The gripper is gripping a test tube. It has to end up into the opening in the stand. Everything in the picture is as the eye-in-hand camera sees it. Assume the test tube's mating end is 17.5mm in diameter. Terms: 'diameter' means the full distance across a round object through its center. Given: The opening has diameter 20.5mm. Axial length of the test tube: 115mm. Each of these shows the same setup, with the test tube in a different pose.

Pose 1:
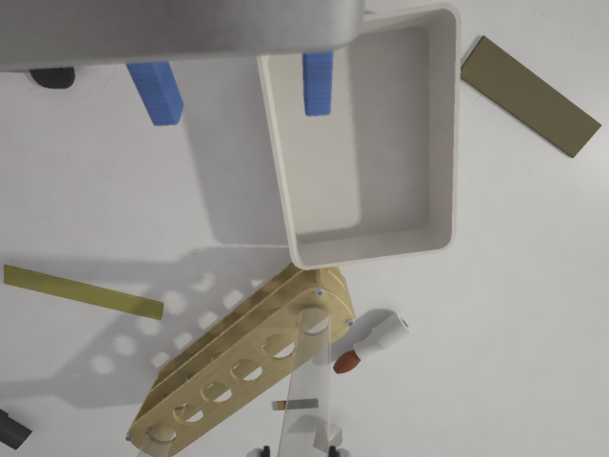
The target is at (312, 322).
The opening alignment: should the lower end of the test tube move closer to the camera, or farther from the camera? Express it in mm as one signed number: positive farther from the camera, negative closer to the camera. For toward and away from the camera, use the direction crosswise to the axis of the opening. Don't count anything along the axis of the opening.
3.8

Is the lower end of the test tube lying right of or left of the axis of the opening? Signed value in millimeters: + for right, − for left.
2.2

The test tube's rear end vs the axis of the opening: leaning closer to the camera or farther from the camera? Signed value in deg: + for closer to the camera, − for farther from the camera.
5.6

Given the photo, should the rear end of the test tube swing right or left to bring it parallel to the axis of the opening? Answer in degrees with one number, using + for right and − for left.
5.1
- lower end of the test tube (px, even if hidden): (315, 317)
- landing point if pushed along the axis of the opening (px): (315, 316)

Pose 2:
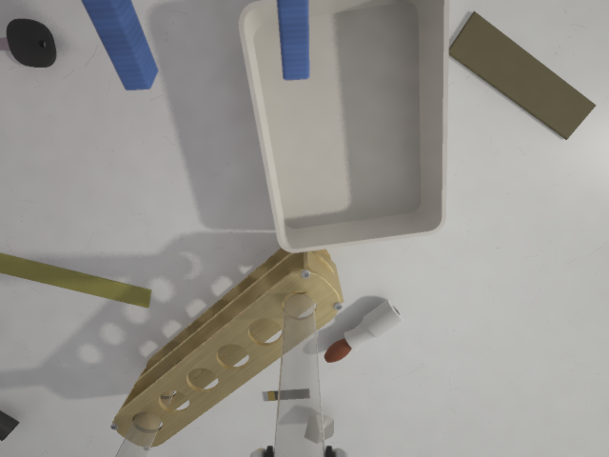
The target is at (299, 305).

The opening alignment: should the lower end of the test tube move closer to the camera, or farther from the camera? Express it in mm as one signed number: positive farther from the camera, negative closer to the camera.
0.0

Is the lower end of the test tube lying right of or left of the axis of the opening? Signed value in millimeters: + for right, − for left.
0.0

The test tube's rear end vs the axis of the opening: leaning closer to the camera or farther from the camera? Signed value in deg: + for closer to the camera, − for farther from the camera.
0.0

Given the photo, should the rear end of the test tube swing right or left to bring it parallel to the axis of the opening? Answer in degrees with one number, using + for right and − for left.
0.0
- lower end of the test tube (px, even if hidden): (299, 305)
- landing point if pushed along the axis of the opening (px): (299, 305)

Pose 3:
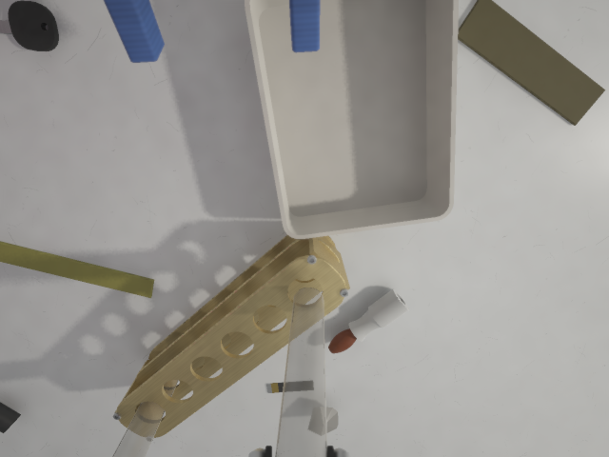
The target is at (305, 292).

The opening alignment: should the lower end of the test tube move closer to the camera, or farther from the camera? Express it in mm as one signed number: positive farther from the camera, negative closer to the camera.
-3.8

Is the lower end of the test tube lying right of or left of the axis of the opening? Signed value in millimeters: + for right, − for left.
1.9

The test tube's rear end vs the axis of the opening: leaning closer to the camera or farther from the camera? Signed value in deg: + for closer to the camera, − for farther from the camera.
-3.2

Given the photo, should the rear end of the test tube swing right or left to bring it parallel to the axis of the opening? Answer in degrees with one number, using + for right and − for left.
3.3
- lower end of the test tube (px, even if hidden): (308, 298)
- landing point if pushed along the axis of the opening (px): (308, 297)

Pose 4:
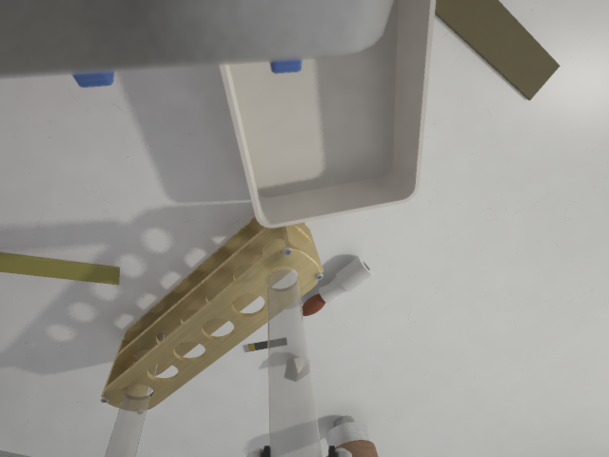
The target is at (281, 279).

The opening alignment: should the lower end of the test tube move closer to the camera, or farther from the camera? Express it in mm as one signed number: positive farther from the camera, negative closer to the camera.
9.0

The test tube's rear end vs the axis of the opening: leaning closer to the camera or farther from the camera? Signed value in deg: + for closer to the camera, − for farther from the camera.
0.4

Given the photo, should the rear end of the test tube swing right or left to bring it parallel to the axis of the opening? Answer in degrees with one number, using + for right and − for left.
3.3
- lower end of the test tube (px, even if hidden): (282, 280)
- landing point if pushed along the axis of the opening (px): (280, 268)

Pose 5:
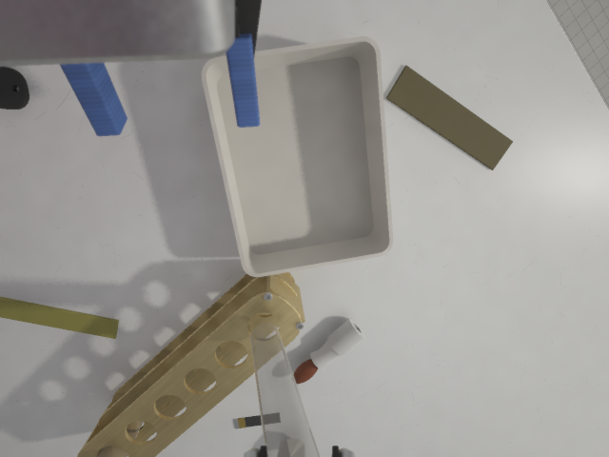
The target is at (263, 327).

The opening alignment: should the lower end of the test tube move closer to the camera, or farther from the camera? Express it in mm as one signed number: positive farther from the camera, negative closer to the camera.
0.2

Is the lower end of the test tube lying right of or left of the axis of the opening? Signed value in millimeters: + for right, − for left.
1.0

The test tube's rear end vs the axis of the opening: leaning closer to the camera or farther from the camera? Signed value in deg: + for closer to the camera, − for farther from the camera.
8.2

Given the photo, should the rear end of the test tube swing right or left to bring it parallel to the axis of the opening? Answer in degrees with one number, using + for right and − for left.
-7.0
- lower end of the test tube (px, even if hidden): (264, 335)
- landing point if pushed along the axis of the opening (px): (265, 326)

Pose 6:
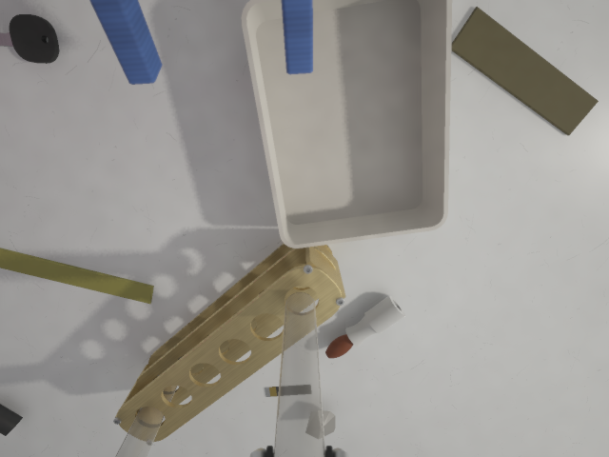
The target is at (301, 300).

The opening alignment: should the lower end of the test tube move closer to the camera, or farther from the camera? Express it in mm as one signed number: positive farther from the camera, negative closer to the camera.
-0.9

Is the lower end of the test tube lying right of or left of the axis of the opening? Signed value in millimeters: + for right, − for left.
-0.8

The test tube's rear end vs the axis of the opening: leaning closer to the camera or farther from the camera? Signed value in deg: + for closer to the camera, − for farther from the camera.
-0.6

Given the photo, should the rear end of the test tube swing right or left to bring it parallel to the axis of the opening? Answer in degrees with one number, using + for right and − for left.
0.2
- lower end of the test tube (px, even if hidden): (300, 304)
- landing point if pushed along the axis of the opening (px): (300, 302)

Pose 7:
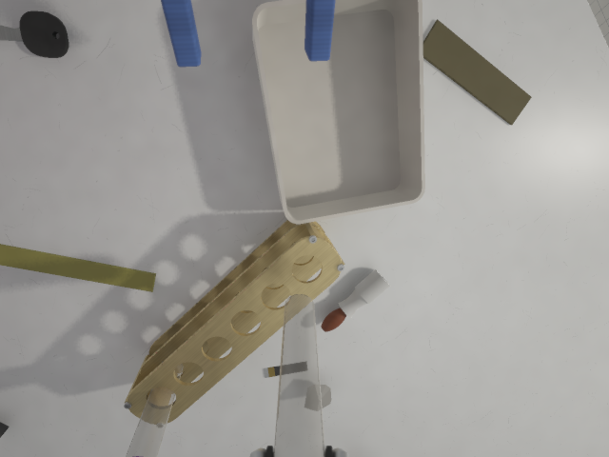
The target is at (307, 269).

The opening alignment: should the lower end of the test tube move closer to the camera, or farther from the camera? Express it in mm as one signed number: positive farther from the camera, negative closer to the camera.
-7.1

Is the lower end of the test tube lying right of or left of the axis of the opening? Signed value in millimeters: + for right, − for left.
-10.9

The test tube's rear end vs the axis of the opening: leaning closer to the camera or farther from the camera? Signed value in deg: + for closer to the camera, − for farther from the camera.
-0.2

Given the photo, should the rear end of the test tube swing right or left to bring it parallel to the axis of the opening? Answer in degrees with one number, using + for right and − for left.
7.7
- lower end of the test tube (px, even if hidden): (299, 305)
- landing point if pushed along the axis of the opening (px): (294, 283)

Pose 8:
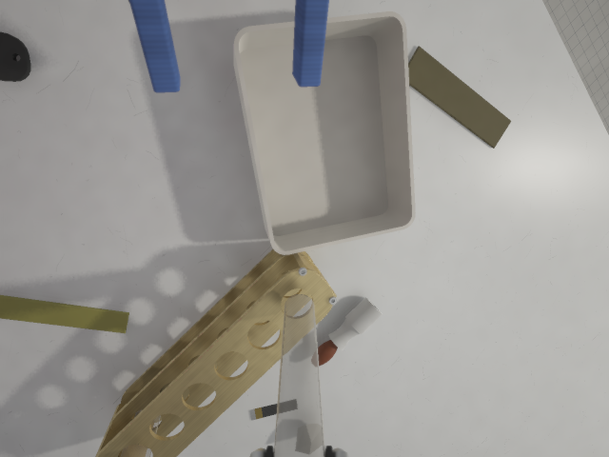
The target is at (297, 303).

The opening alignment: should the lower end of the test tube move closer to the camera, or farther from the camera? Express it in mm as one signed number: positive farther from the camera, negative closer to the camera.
3.3

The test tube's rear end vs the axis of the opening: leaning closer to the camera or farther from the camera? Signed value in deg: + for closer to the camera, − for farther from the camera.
-1.3

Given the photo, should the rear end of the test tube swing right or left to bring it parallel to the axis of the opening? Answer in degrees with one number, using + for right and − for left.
12.7
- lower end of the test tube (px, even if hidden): (299, 305)
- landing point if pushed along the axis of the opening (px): (296, 298)
